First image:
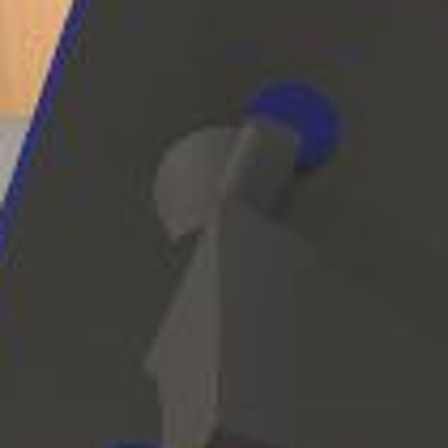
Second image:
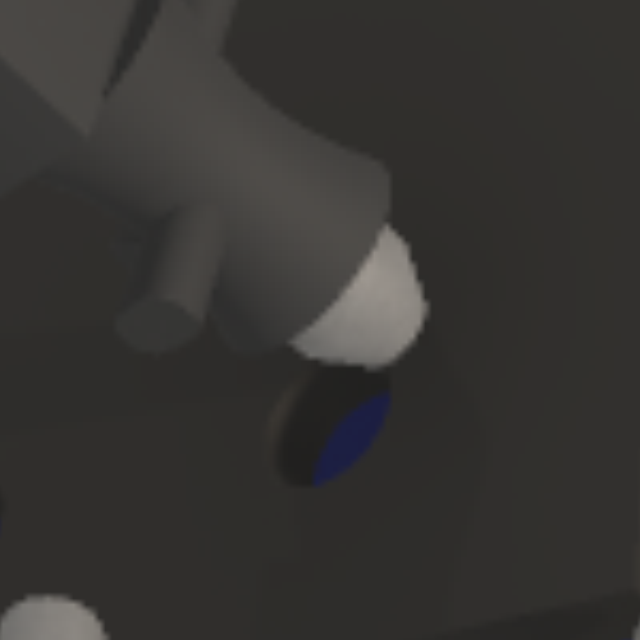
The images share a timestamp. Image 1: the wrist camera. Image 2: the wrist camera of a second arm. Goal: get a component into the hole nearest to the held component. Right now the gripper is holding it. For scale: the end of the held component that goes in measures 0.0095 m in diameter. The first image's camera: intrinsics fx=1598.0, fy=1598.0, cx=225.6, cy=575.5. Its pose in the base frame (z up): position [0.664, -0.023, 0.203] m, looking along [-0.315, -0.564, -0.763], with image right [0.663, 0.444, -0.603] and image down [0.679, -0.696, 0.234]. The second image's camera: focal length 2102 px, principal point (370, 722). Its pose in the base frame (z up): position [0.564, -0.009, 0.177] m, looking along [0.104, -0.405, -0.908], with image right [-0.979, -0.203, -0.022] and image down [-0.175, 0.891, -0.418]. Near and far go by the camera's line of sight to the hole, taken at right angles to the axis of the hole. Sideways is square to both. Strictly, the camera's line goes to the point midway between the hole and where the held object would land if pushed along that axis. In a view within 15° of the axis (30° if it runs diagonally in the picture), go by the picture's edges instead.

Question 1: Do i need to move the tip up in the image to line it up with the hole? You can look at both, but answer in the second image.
No
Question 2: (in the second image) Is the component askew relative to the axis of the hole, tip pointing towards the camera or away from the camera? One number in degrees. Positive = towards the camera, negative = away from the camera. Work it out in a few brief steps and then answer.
If it were straight, the component would be seen about 51° from end-on
It's seen about 62° from end-on
Its rear end leans 62 - 51 = 11° away from the camera, so its tip points towards the camera
Answer: 11
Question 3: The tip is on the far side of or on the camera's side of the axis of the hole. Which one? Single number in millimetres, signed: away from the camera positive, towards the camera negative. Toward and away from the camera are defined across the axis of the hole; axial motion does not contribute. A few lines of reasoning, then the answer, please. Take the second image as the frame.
The second image: tip at (393, 331), hole at (326, 417)
The first image: tip at (226, 154), hole at (290, 133)
Let g be the gap along the axis, d the offset away from the second image's camera, and s the offset downward in the second image
s ≈ -7.0 mm
In the second image it looks 0.1 mm out along the axis: 0.78 g + 0.63 d + 0.02 s = 0.1
In the first image it looks 3.4 mm out along the axis: 0.3 g + 0.81 d - 0.5 s = 3.4
Solving: g = 0.6 mm, d = -0.3 mm
Answer: -0.3
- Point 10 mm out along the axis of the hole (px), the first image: (284, 164)
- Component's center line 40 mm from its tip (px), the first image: (226, 376)
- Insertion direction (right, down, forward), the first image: [0.09, -0.54, 0.84]
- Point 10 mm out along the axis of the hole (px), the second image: (229, 337)
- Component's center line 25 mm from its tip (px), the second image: (102, 83)
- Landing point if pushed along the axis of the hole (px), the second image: (399, 337)
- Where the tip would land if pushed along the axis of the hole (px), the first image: (226, 152)
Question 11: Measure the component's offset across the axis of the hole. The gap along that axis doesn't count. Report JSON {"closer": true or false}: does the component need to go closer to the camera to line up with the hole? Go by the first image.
{"closer": true}
